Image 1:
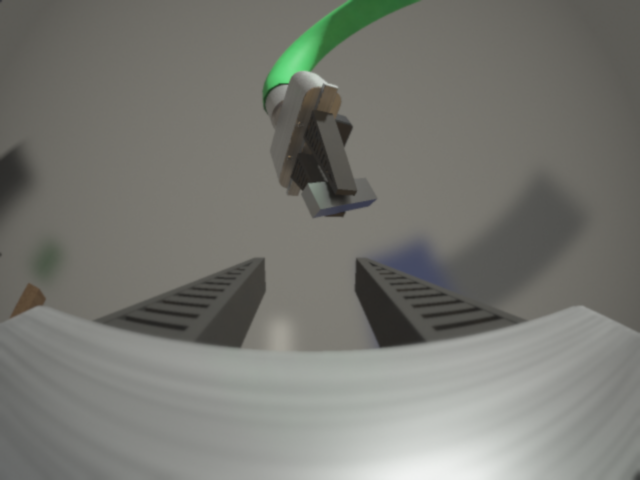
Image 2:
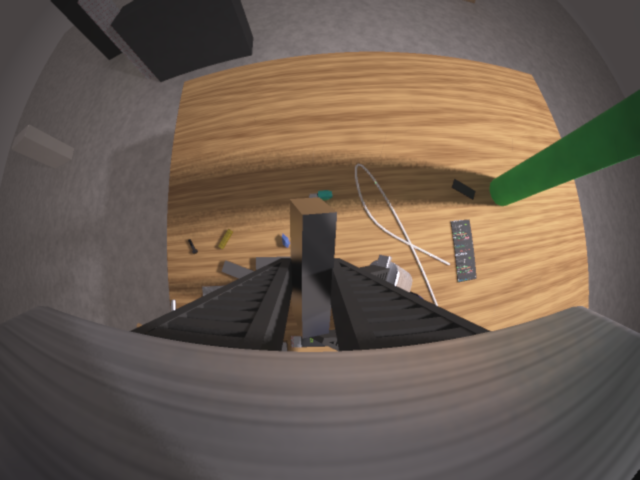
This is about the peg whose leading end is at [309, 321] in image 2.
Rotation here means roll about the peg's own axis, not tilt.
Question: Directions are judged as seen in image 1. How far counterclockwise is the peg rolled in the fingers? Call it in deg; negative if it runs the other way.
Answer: -16
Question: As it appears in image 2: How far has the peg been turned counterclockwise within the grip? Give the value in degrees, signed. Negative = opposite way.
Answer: 16
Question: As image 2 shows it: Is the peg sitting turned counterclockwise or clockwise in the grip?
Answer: counterclockwise
